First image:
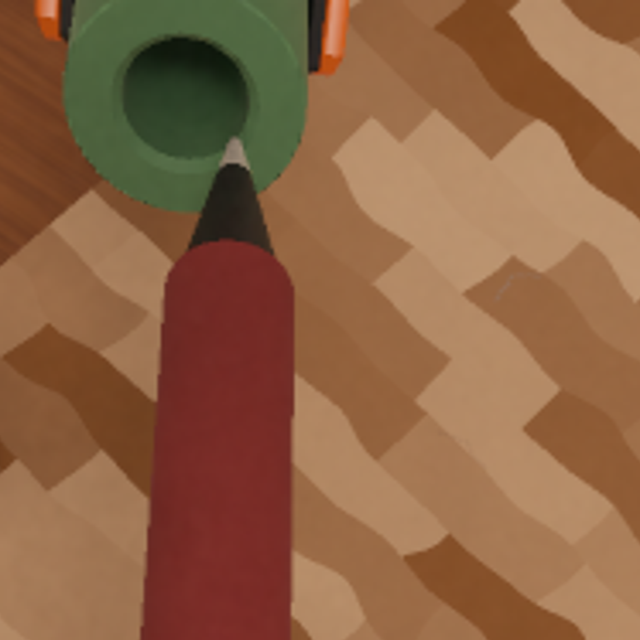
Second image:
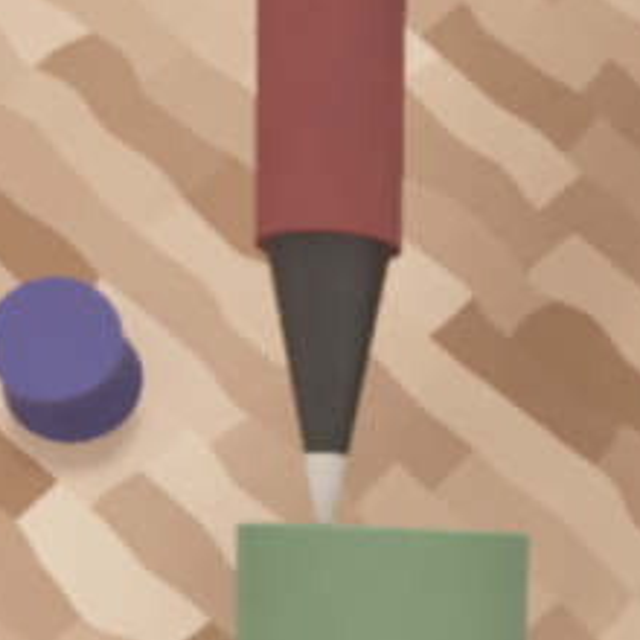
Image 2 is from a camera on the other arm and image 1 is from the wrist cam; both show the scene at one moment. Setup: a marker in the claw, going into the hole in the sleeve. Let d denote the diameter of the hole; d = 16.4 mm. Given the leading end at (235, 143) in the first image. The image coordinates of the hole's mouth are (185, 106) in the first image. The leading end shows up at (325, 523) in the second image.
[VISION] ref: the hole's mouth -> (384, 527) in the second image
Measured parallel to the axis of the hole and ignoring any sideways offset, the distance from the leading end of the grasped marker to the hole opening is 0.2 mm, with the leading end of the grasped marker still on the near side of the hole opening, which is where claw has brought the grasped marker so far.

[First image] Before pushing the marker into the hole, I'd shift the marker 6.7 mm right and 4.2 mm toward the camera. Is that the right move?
Not yet. That move goes the wrong way. Tilt the marker's rear end 2 degrees toward the camera, pivoting on its leading end. Shift the marker 6.7 mm left and 4.2 mm toward the camera. Then slide it straight in.
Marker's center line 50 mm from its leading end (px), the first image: (224, 417)
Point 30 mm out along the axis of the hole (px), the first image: (172, 254)
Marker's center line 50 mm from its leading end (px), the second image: (331, 49)
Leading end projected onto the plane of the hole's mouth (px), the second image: (325, 525)
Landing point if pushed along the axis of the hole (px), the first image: (235, 142)
